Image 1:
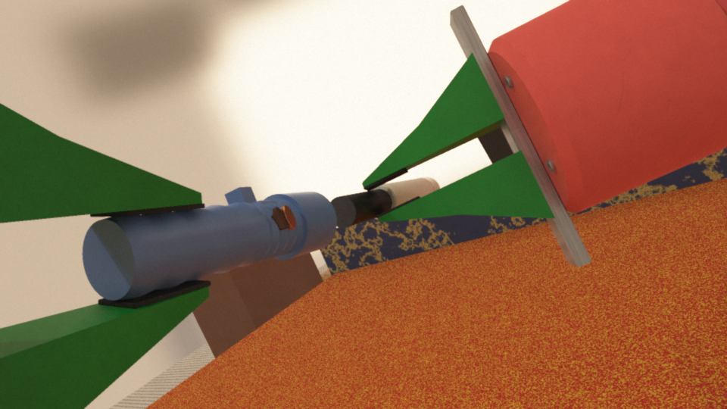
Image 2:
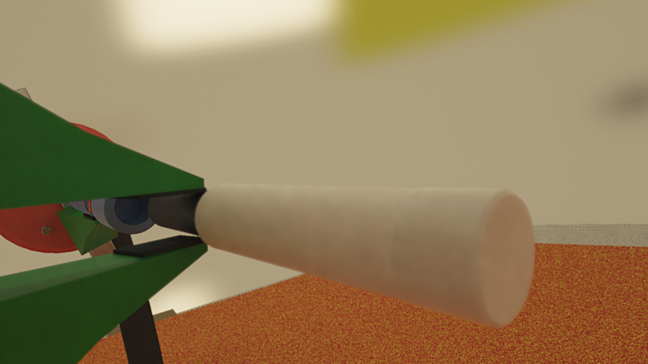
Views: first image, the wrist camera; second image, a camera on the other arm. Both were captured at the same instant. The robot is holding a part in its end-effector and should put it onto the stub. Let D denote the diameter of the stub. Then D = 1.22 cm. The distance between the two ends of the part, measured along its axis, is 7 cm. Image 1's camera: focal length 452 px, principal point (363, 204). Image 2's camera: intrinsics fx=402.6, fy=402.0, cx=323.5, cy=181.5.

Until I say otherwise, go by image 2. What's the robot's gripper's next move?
Move the part 1.4 mm up in the image and 1.9 mm farther from the camera. Then slide it straight on.
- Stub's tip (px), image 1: (341, 212)
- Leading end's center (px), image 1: (311, 220)
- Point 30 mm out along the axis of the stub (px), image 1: (296, 223)
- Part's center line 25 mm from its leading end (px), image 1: (262, 230)
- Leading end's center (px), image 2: (134, 206)
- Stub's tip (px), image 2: (168, 207)
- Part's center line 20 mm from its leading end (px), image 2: (117, 202)
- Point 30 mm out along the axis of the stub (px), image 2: (136, 202)
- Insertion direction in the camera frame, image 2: [0.68, 0.01, -0.74]
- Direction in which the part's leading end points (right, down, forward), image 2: [0.68, 0.05, -0.73]
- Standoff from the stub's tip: 24.7 mm
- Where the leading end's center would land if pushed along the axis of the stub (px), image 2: (161, 211)
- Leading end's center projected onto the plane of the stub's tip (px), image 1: (347, 211)
